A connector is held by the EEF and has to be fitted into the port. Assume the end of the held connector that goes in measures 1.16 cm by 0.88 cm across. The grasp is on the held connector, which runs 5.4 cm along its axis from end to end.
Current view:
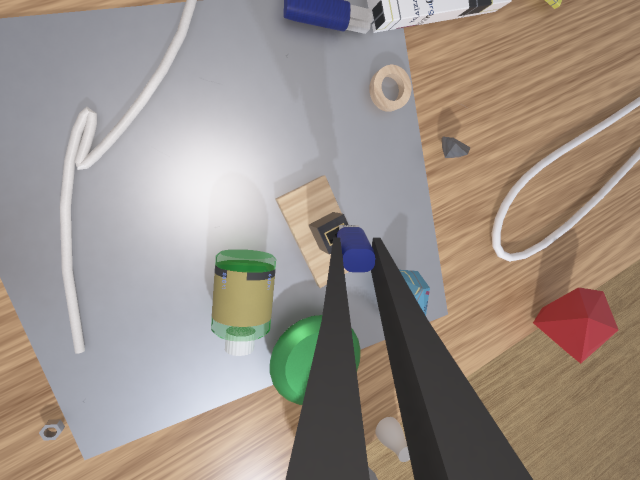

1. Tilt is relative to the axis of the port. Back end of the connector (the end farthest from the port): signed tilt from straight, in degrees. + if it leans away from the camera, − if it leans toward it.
-14.1°
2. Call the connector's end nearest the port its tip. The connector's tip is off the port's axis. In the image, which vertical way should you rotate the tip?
Down
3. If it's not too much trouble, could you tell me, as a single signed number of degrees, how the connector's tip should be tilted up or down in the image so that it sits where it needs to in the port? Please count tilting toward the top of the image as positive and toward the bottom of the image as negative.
-13.0°
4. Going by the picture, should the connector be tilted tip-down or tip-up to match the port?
tip-down
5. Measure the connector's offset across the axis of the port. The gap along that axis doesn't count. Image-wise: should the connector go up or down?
Down
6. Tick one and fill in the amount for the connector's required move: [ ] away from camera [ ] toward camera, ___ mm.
Toward camera, 4.5 mm
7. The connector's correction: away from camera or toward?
Toward the camera.
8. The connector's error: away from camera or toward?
Away from the camera.
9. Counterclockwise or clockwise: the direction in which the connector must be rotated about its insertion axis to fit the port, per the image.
counterclockwise
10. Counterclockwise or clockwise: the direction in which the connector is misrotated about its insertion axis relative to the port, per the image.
clockwise
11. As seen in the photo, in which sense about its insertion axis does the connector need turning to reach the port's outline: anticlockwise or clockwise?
anticlockwise
